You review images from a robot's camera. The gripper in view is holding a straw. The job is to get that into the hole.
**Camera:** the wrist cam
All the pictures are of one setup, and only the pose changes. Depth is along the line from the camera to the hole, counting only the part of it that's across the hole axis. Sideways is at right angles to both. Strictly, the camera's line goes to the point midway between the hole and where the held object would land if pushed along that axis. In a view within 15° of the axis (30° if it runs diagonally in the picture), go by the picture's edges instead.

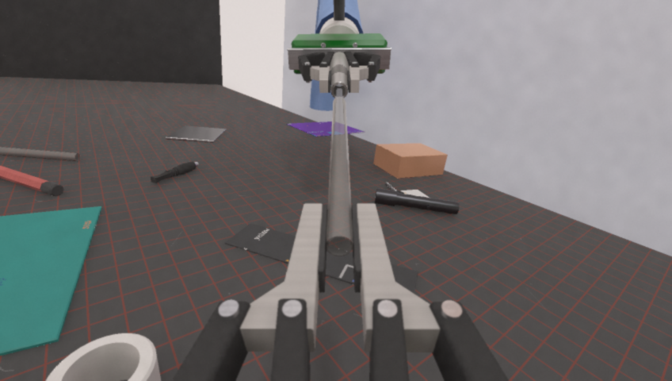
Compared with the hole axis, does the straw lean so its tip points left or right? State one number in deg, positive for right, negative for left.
0

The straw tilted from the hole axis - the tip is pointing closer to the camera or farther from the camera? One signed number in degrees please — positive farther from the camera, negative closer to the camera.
0

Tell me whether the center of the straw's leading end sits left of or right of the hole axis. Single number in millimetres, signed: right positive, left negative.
0.0

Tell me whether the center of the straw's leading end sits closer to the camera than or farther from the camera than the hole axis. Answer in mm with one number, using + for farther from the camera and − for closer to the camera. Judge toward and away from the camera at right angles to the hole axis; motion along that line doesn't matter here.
0.0
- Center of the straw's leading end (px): x=339, y=102
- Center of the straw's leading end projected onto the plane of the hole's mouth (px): x=339, y=90

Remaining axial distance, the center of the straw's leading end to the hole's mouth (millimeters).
Hard to tell from this far: roughly 8 to 34 mm. A closer look would settle it.

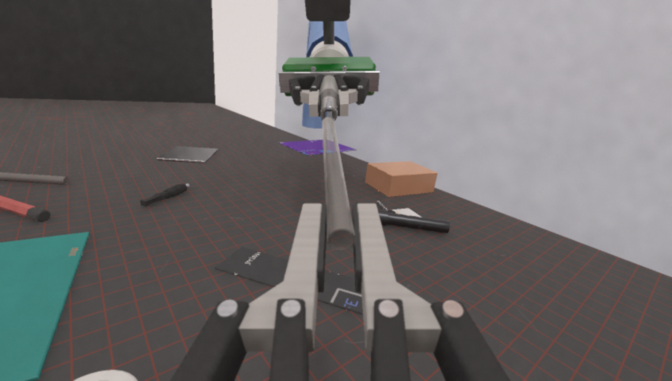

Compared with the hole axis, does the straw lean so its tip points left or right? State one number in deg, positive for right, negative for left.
-2

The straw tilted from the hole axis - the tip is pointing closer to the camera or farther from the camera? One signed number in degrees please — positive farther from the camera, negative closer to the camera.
+4

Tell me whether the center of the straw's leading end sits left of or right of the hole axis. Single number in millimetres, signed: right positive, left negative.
-0.4

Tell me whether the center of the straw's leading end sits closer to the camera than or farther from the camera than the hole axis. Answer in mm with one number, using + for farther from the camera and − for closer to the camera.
-1.4
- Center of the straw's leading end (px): x=328, y=123
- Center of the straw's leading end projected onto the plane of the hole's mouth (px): x=328, y=113

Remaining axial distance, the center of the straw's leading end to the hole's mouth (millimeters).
Hard to tell from this far: roughly 3 to 29 mm. A closer look would settle it.

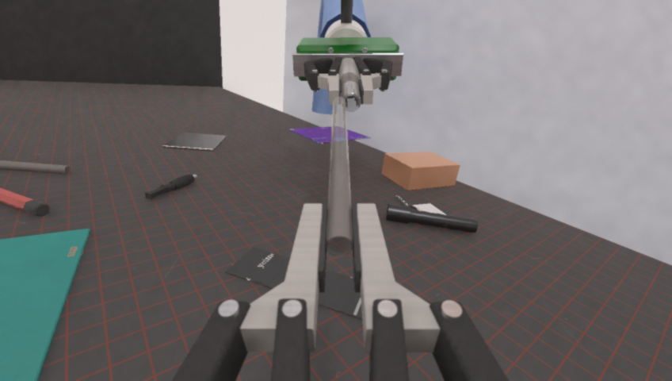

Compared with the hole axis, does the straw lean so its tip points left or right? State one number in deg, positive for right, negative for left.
0

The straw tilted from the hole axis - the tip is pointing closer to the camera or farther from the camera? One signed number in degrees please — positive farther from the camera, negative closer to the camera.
0

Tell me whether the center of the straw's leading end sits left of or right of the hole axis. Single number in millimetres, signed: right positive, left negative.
-8.4

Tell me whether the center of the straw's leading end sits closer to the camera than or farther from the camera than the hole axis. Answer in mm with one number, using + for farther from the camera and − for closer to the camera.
-1.1
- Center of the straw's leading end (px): x=339, y=102
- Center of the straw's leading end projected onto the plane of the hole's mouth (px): x=339, y=102
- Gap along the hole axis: 1.9 mm

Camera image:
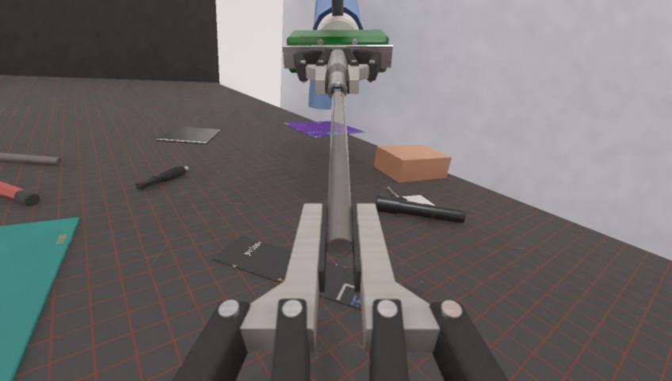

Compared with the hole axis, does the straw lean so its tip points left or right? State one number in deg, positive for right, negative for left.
0

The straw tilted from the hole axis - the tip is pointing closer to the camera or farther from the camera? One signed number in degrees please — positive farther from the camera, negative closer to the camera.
-1

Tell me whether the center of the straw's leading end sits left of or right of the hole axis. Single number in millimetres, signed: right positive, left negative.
+1.0

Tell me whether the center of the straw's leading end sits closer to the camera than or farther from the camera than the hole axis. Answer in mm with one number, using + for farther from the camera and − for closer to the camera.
+1.3
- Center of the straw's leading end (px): x=338, y=97
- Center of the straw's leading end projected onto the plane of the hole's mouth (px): x=338, y=94
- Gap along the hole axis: 8.1 mm

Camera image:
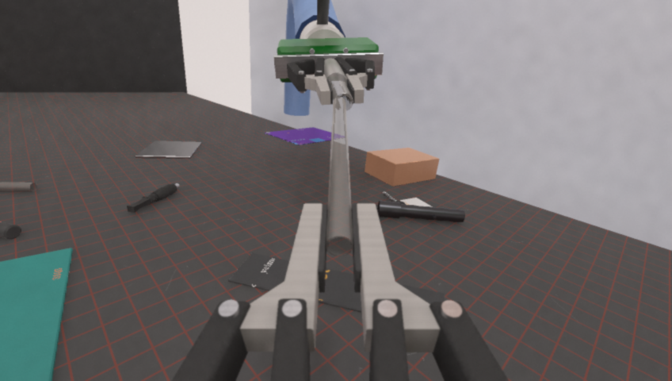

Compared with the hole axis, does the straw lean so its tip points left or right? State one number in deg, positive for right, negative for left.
+6

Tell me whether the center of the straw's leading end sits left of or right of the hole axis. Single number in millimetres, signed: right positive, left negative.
-3.1

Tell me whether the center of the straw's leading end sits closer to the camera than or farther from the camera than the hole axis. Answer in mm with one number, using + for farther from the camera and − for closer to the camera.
-2.3
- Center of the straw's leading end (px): x=339, y=102
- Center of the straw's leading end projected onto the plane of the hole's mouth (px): x=338, y=101
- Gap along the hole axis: 4.0 mm

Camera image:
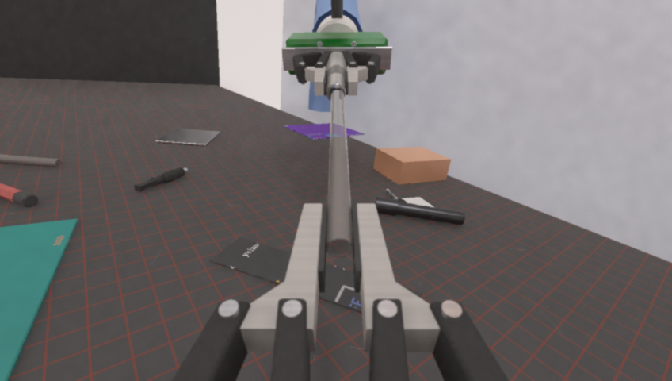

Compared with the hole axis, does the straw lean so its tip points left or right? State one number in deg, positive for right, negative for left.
-1

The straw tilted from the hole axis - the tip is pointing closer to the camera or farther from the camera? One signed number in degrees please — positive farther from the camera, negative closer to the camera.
-2

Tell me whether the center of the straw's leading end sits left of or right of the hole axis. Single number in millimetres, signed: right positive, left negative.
+1.3

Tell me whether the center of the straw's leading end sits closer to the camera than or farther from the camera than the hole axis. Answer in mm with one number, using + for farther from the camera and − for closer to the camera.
-0.4
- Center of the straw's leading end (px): x=337, y=96
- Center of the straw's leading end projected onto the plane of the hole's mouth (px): x=337, y=93
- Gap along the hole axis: 7.6 mm

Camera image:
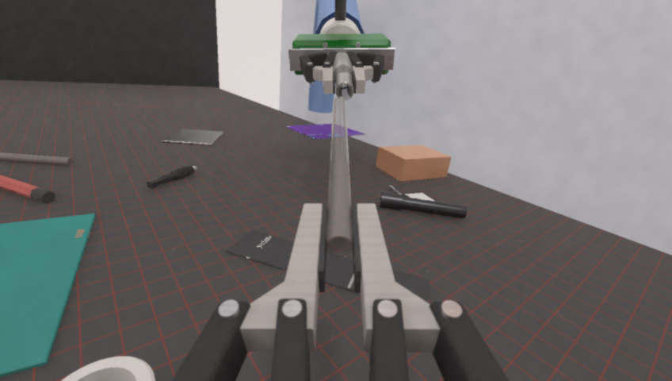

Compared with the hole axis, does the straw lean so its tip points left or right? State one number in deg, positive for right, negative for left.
+1

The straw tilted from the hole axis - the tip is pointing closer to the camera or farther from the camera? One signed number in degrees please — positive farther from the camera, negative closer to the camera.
0

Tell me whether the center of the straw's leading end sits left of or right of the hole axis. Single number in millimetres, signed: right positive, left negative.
-4.3

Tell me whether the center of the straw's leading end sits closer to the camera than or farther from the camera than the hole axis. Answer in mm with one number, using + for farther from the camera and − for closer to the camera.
+2.1
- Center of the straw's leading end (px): x=339, y=102
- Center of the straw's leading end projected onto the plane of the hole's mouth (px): x=339, y=94

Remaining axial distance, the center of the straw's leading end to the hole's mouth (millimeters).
Hard to tell from this far: roughly 0 to 24 mm. A closer look would settle it.

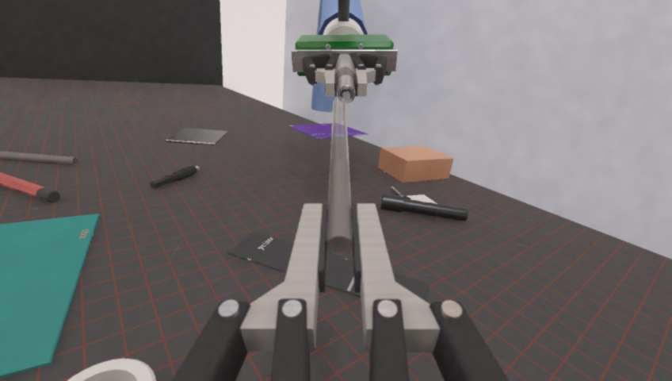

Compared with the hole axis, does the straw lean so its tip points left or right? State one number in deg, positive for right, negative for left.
0

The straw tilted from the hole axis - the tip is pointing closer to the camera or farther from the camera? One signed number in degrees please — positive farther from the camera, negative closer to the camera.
0

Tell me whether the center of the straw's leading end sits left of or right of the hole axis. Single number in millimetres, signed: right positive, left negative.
-5.3
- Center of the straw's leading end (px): x=339, y=102
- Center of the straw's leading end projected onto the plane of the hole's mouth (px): x=339, y=95
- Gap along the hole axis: 18.4 mm
